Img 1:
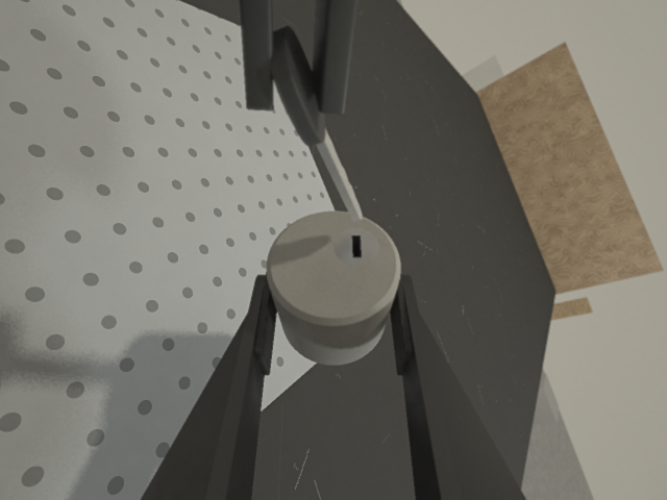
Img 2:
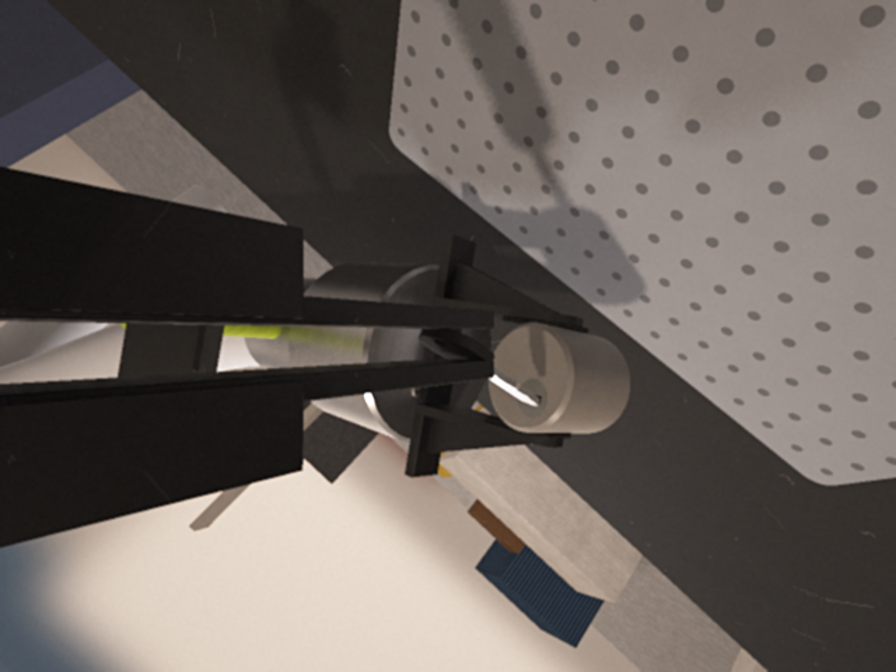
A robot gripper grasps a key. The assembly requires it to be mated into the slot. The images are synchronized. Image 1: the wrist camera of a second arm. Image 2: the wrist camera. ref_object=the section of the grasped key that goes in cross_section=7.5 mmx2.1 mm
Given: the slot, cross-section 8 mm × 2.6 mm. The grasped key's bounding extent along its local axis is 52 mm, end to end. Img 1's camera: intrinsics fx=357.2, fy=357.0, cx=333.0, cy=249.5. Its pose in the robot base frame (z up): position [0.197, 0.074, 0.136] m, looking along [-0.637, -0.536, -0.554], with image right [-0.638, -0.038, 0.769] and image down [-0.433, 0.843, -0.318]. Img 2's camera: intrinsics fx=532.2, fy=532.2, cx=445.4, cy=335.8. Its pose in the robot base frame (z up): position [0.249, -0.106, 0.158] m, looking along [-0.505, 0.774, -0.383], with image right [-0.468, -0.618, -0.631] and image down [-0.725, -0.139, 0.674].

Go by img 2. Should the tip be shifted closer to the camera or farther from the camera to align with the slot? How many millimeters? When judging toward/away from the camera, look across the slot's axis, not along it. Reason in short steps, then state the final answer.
Img 2: tip at (536, 402), slot at (532, 398)
Img 1: tip at (358, 216), slot at (356, 246)
Let g be the gap along the axis, d the offset away from img 2's camera, and s the offset downward in img 2
s ≈ 1.4 mm
In img 2 it looks -1.4 mm out along the axis: 0.63 g + 0.77 d = -1.4
In img 1 it looks 8.6 mm out along the axis: 0.57 g - 0.8 d + 0.21 s = 8.6
Solving: g = 5.6 mm, d = -6.4 mm
Final answer: farther, 6.4 mm
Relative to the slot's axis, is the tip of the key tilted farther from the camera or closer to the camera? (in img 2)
farther
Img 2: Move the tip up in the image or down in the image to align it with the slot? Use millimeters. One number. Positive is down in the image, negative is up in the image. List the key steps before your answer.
Tip at (536, 402), slot at (532, 398)
Gap along the axis ≈ 5.7 mm
Pushed straight in, it lands at (546, 403)
Its miss has a component of 4.0 px down in the image
Scale that way ≈ 2.92 px/mm
Offset = 4.0 / 2.92 = 1.4 mm
Final answer: -1.4
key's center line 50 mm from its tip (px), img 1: (283, 51)
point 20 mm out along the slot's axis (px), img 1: (361, 200)
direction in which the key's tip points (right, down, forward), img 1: [0.33, 0.54, 0.78]
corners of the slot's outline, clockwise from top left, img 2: (524, 392), (541, 396), (540, 404), (523, 399)
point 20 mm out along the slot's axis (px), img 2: (492, 395)
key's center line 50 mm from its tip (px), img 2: (438, 335)
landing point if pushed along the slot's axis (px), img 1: (357, 228)
